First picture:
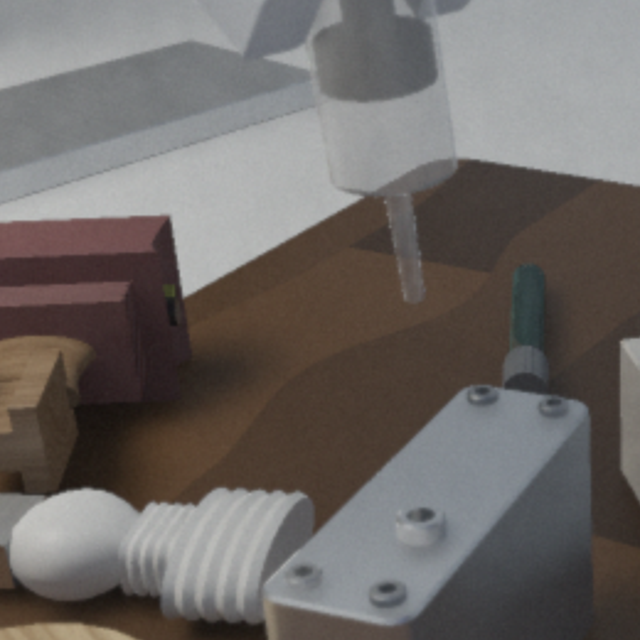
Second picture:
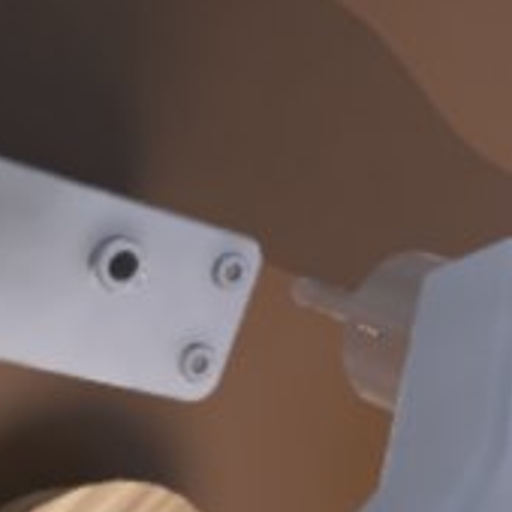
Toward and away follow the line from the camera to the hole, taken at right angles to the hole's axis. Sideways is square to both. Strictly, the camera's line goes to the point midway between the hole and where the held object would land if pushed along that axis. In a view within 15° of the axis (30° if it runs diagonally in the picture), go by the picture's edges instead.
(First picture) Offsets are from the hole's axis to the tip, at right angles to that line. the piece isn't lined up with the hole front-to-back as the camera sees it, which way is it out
forward, toward the camera

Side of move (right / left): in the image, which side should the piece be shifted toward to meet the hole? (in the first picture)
Left

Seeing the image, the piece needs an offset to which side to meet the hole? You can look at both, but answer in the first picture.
The left

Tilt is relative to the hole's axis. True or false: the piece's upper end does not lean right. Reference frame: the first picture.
true

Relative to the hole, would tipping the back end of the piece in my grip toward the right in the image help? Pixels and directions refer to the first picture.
Yes

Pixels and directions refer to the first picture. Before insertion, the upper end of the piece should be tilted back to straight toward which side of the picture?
Right

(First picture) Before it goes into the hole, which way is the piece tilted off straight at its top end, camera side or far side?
Camera side

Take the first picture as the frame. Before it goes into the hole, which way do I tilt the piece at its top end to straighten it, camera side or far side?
Far side
